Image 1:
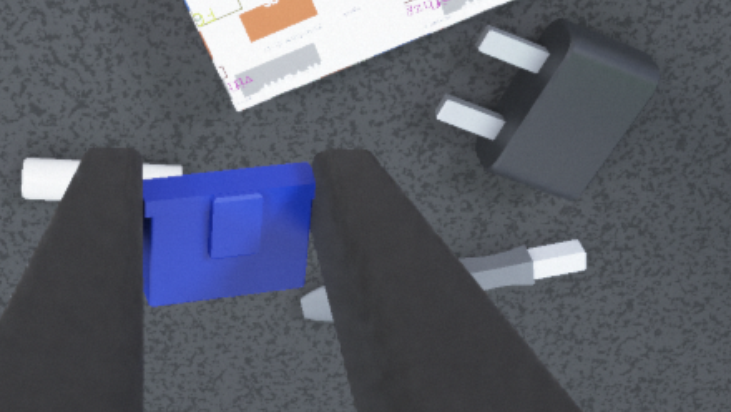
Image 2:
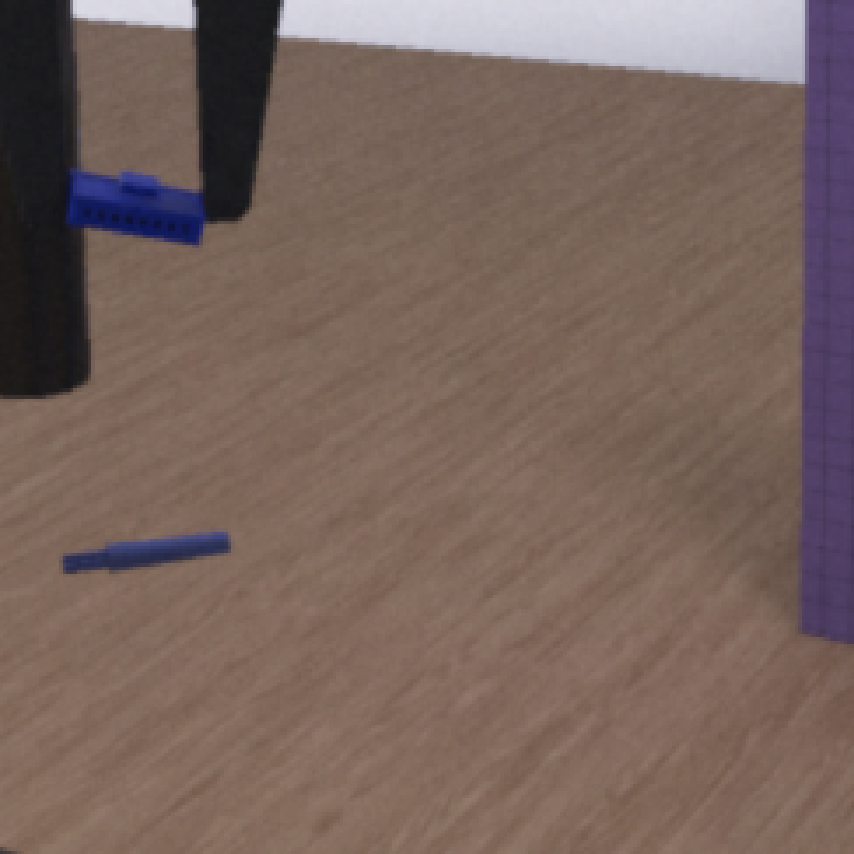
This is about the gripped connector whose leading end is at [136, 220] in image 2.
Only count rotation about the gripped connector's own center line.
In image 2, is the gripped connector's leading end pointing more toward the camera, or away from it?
Toward
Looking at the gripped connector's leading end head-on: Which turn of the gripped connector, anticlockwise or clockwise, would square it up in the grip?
Anticlockwise
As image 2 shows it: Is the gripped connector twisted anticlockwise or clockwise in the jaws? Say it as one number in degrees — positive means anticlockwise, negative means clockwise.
-13
